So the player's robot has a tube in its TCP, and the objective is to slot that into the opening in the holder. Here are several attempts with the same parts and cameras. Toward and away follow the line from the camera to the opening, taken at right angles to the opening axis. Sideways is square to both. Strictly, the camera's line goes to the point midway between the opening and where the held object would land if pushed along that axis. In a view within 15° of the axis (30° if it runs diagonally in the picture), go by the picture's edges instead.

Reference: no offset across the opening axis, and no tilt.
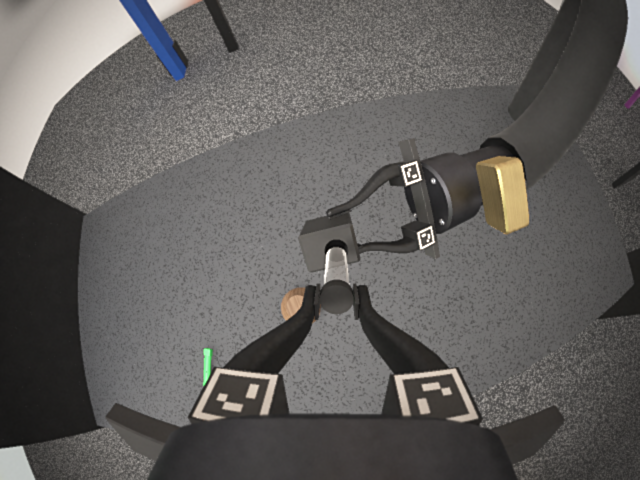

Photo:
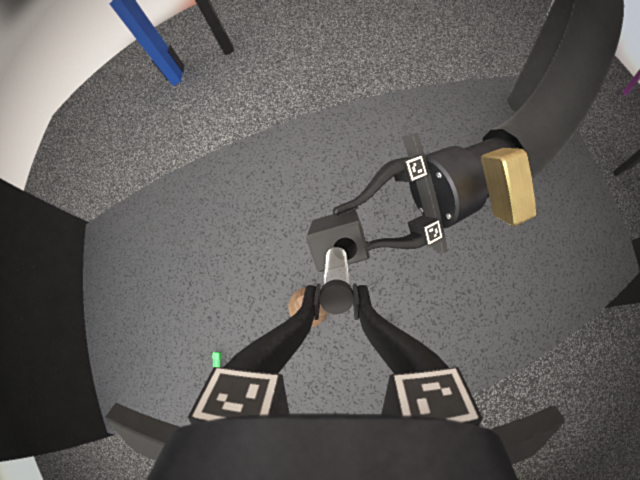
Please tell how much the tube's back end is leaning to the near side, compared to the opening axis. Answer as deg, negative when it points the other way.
0.4
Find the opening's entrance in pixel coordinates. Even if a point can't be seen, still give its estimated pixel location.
[345, 249]
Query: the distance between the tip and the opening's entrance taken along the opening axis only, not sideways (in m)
0.008 m

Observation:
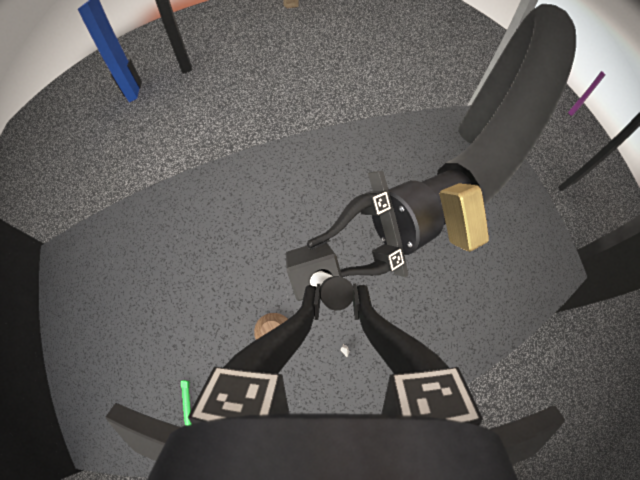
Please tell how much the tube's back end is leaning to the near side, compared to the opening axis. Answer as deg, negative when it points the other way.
14.9
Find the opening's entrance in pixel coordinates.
[322, 279]
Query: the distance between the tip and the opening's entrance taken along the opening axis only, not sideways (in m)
0.020 m

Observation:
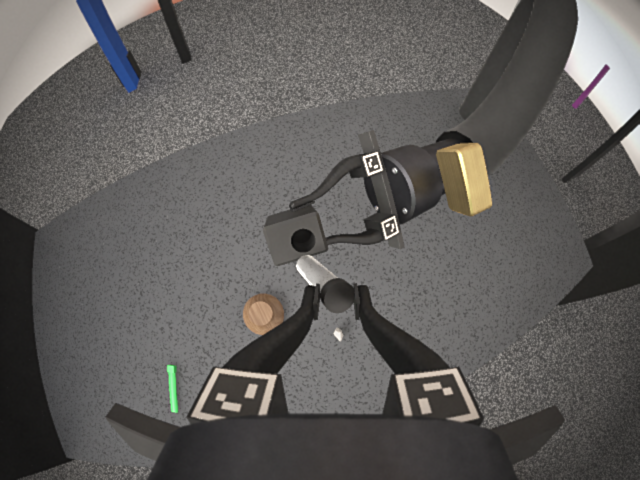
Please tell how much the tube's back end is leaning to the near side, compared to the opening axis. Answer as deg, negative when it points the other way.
0.3
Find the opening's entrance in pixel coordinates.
[303, 240]
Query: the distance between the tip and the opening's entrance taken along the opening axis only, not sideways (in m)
0.008 m

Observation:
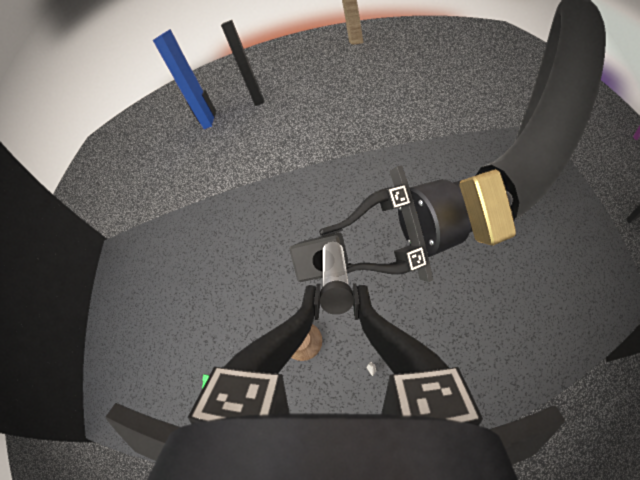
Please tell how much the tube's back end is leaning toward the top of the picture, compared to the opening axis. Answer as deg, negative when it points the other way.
-17.9
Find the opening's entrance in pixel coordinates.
[323, 260]
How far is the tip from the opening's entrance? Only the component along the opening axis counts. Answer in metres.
Hard to tell from nearly end-on: probably 0.017 to 0.036 m. A side view would settle it.

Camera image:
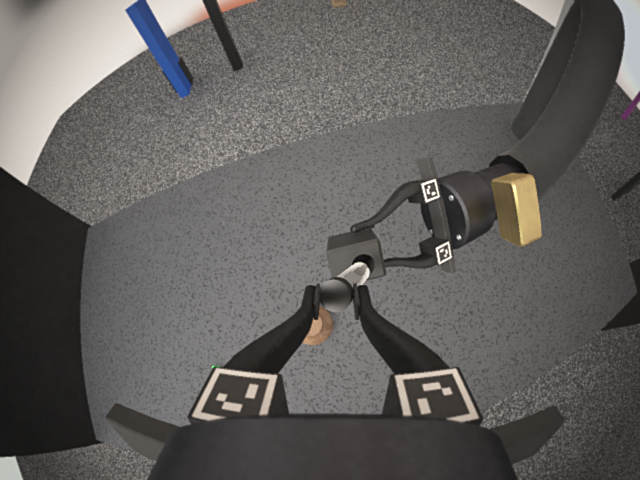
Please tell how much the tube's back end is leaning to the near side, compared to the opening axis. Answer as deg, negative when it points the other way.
12.8
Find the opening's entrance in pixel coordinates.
[363, 265]
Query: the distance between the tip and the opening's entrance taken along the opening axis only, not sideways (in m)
0.012 m

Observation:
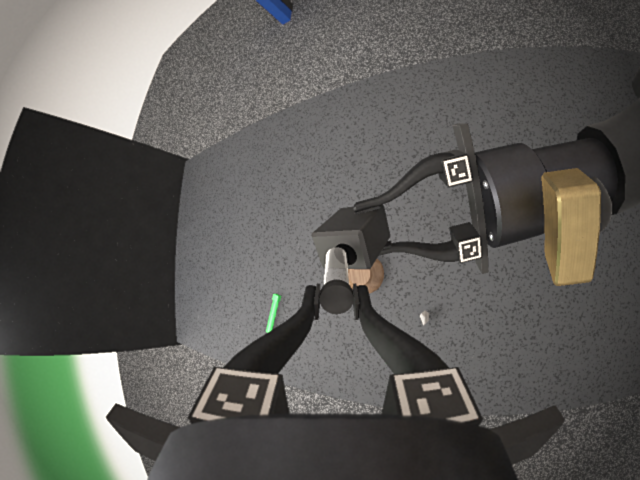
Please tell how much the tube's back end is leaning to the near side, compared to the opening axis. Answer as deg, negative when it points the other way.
26.8
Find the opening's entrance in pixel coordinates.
[345, 254]
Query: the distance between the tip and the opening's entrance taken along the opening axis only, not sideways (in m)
0.003 m

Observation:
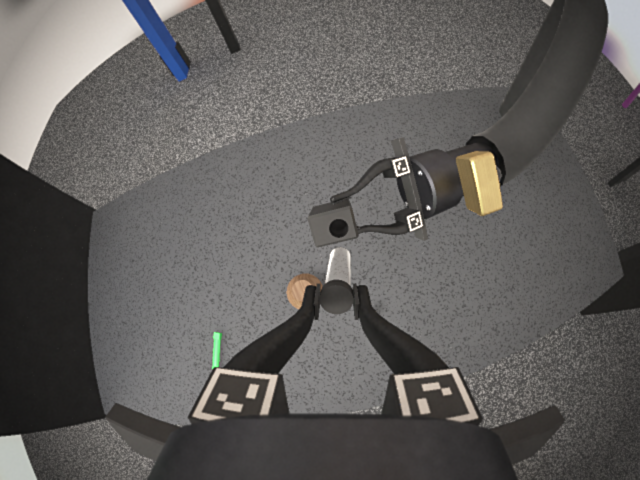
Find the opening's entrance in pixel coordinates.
[338, 228]
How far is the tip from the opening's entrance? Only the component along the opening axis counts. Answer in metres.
Hard to tell at this size: probably 0.045 to 0.066 m. A closer look would help.
